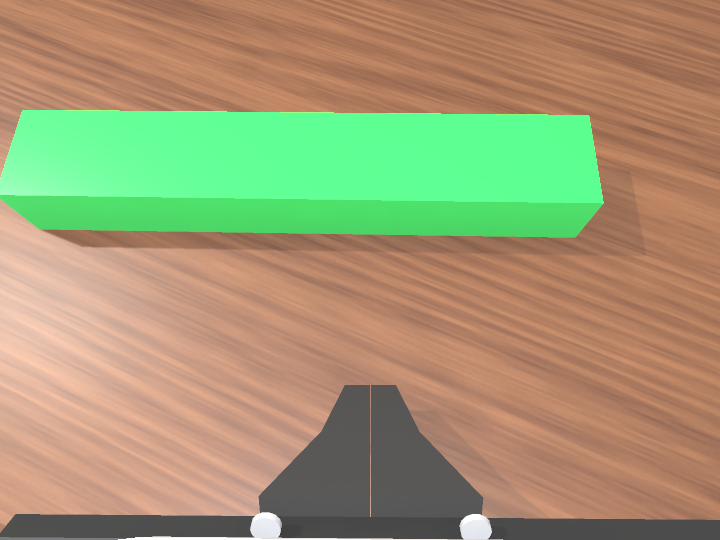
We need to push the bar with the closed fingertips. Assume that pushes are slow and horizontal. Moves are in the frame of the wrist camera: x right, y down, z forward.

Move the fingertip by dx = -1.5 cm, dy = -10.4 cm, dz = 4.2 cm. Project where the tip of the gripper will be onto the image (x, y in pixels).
[322, 62]

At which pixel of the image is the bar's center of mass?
[302, 174]

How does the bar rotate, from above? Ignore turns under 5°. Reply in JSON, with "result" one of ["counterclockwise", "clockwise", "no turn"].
{"result": "counterclockwise"}

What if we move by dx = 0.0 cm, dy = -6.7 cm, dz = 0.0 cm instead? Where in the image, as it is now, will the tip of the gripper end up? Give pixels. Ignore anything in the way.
[370, 141]
